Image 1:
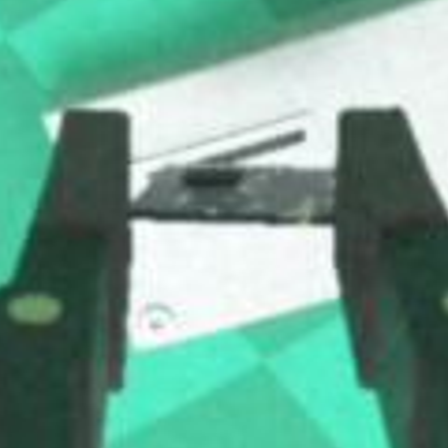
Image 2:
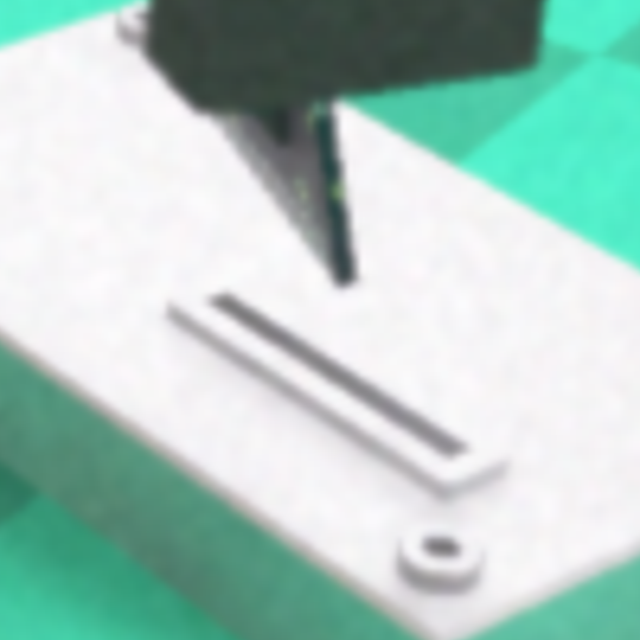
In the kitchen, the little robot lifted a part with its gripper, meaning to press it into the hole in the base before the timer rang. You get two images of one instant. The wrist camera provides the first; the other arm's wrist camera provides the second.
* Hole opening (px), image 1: [226, 158]
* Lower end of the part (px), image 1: [250, 169]
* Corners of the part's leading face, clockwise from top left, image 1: [166, 161], [336, 165], [336, 176], [165, 172]
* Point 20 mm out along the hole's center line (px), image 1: [230, 217]
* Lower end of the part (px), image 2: [271, 185]
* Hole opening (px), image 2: [333, 371]
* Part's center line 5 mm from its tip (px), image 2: [263, 130]
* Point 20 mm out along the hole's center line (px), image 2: [362, 120]
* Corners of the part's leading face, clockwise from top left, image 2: [188, 93], [209, 84], [361, 285], [339, 294]
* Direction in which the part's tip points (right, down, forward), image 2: [0.23, 0.73, 0.65]
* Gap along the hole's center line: 14 mm
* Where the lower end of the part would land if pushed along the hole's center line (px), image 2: [253, 360]
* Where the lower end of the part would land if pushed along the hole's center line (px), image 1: [246, 130]

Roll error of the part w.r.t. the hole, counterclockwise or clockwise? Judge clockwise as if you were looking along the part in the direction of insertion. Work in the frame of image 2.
Clockwise

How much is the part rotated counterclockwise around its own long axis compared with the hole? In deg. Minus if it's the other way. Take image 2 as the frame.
-18

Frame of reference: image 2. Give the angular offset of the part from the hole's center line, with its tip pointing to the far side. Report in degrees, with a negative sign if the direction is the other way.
14

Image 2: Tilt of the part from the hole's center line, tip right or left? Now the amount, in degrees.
11 degrees right

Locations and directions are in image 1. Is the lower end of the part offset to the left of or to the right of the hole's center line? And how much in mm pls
3 mm right

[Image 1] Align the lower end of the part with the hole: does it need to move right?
No
